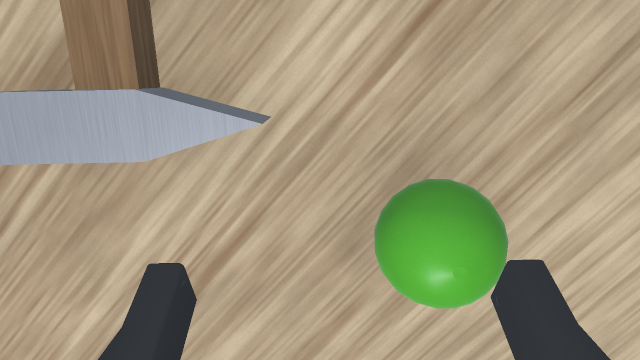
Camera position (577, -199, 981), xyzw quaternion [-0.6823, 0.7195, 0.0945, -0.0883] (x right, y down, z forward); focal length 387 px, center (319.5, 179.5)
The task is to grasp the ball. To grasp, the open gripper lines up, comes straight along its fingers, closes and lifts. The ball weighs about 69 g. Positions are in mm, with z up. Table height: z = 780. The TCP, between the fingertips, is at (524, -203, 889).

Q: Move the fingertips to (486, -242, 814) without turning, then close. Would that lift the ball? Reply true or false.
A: true
